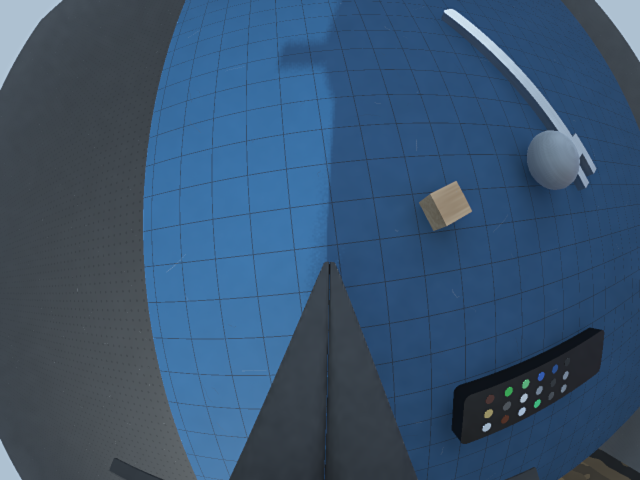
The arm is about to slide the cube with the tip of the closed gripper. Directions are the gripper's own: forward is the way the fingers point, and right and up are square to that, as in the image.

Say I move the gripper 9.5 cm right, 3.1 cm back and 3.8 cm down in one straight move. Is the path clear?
Yes

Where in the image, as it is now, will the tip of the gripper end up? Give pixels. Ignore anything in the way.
(477, 342)
